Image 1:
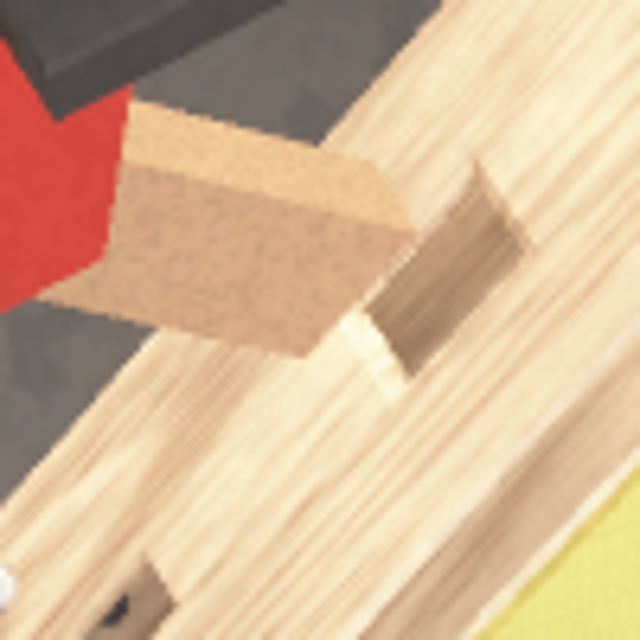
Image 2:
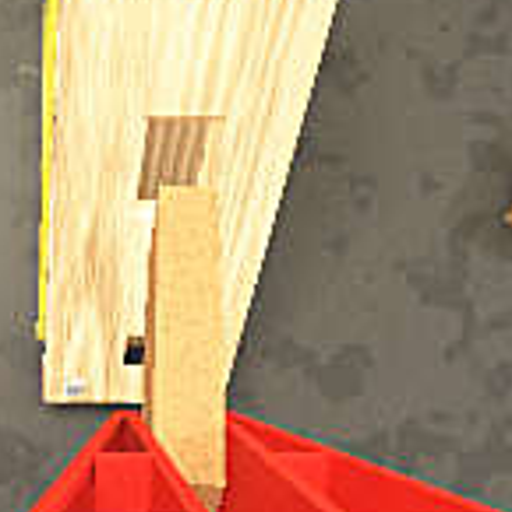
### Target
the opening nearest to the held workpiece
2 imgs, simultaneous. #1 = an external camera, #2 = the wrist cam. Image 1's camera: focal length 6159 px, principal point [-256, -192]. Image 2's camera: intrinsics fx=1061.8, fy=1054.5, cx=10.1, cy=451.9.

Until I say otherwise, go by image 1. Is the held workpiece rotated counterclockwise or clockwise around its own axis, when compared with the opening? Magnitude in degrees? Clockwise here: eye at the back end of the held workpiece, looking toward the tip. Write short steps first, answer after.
Across its tip, its midline runs from [284, 324] to [399, 198]
Matched to the opening, that would run from [284, 324] to [399, 198]
So it's rolled about 0°
Final answer: 0°
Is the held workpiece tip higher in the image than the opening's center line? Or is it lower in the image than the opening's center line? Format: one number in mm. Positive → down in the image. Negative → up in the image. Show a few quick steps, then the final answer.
Tip at [341, 261], opening at [431, 279]
Gap along the axis ≈ 12.5 mm
Pushed straight in, it lands at [439, 277]
Its miss has a component of 2.7 px up in the image
Scale that way ≈ 12.02 px/mm
Offset = 2.7 / 12.02 = 0.2 mm
Final answer: -0.2
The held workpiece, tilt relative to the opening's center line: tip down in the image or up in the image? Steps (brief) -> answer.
Tip at [341, 261]
20 mm back along its center line: [172, 220]
If it were straight, that would be at [178, 235]
The difference has a component of 13.6 px up in the image
At about 12.55 px/mm, that's 13.6 / 12.55 = 1.1 mm
Its back end leans asin(1.1 / 20) = 3° that way, so its tip points down in the image
Final answer: down
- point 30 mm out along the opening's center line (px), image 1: [191, 240]
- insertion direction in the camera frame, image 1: [0.72, 0.16, 0.68]
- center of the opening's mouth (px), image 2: [172, 169]
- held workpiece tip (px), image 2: [181, 227]
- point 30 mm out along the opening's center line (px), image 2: [185, 327]
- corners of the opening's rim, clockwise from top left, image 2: [147, 124], [212, 125], [195, 210], [136, 209]
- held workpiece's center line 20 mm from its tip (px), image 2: [180, 337]
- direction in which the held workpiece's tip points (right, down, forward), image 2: [0.09, -0.83, 0.55]
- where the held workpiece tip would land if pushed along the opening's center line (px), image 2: [176, 166]
